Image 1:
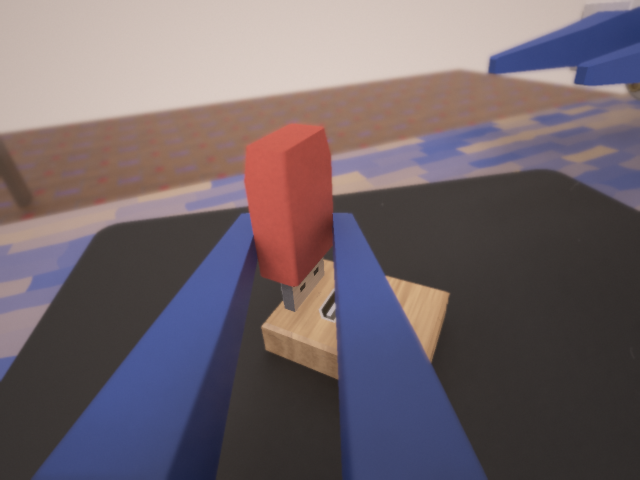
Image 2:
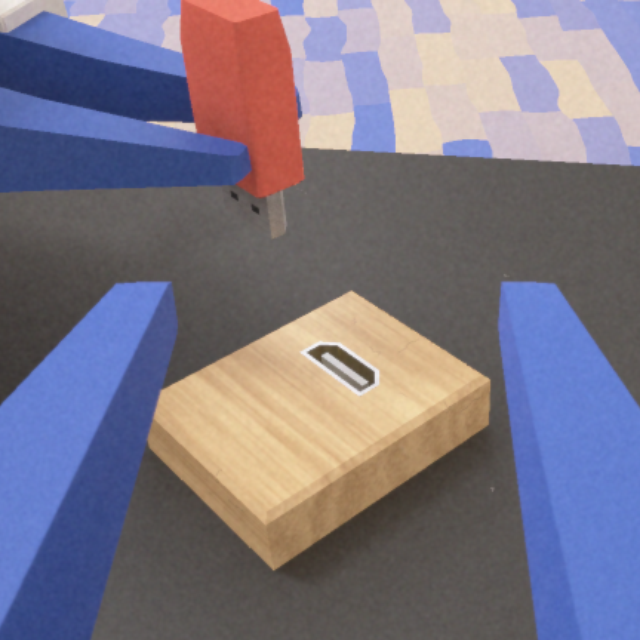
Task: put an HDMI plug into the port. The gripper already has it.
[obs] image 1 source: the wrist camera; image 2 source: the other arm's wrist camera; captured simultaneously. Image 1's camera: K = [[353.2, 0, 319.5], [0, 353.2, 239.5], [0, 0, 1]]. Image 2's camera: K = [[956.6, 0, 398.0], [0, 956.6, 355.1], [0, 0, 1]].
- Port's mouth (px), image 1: (336, 301)
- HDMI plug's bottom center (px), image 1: (302, 290)
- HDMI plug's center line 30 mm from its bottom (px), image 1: (290, 170)
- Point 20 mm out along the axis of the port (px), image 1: (334, 248)
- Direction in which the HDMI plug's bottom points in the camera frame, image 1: [0.05, 0.83, 0.55]
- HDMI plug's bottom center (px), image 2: (259, 219)
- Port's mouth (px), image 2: (344, 365)
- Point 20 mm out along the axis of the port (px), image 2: (335, 267)
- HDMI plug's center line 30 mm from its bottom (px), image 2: (234, 46)
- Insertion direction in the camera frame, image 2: [0.03, 0.78, 0.63]
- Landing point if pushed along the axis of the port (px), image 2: (273, 318)
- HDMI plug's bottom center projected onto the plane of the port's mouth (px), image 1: (308, 349)
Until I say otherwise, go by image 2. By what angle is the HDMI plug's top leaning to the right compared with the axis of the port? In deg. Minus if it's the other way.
0
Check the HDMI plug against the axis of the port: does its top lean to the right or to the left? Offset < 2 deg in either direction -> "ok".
ok
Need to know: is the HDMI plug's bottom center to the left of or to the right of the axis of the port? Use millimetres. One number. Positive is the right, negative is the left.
-11.5
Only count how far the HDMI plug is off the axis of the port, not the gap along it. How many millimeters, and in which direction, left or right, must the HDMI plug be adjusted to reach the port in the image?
11.5 mm, right
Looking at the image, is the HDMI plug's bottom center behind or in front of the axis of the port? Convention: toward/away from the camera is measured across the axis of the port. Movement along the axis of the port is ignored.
Behind
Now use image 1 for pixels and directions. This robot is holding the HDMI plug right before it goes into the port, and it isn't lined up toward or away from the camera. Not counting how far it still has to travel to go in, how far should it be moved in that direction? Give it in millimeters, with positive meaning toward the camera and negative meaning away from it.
-17.6 mm
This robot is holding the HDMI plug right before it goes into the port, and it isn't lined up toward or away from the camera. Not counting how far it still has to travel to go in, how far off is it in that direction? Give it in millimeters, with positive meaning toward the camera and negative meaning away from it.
+17.6 mm
